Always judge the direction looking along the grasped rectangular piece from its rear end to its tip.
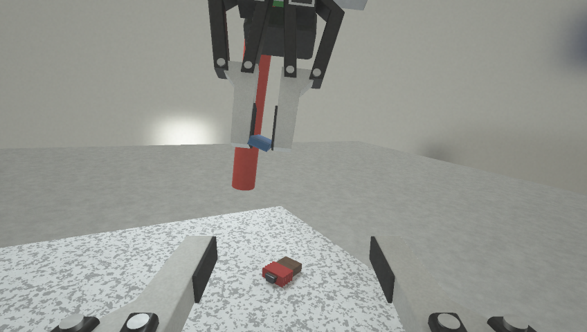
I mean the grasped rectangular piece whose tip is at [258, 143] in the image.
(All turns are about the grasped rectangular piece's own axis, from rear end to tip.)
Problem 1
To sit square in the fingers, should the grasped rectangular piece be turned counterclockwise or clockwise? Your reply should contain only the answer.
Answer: Clockwise

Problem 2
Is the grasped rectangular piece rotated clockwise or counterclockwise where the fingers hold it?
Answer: Counterclockwise
